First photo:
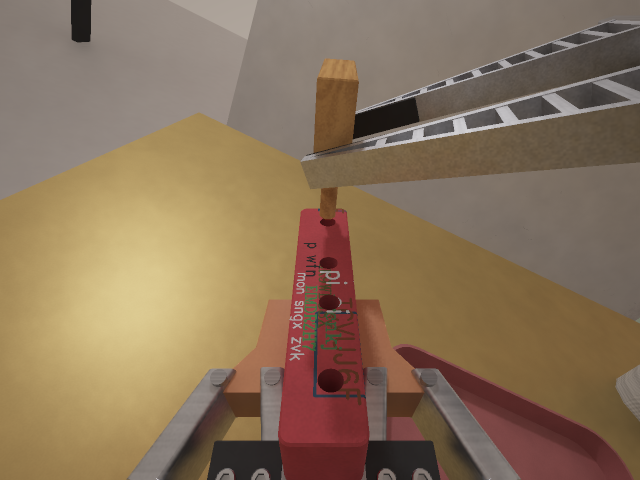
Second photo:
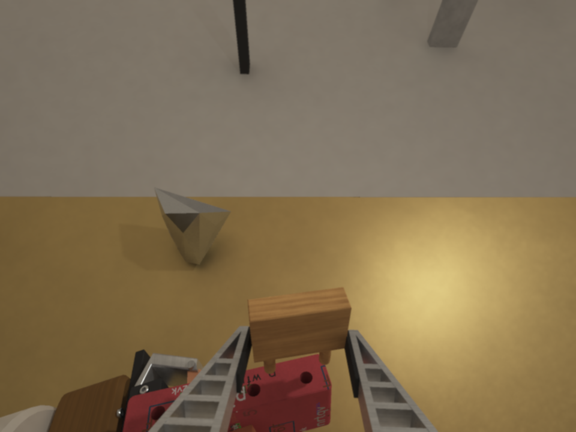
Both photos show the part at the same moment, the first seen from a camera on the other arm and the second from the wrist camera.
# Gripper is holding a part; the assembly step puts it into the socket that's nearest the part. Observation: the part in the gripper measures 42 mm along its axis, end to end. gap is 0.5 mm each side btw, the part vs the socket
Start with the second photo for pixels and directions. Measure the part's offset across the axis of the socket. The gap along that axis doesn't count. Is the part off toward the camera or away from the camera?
away from the camera

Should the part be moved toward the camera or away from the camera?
toward the camera

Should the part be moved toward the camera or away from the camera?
toward the camera

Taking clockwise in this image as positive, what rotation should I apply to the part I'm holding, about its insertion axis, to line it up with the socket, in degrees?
-3°

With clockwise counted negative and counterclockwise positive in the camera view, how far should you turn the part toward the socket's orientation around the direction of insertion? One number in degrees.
+3°

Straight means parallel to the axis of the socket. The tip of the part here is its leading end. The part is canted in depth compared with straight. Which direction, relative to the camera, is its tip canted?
Away from the camera

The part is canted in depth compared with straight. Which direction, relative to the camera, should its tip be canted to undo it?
Toward the camera

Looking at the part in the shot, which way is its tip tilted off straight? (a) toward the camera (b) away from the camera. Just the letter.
b

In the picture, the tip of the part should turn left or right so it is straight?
right

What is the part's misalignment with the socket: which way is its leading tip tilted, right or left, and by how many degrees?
Left, 2 degrees

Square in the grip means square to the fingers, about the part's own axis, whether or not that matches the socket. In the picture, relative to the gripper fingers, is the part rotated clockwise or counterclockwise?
It's rotated counterclockwise.

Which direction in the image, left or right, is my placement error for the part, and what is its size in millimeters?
Right, 9 mm

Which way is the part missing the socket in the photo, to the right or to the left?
It's missing it to the right.

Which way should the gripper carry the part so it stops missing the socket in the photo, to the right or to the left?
It should carry it to the left.
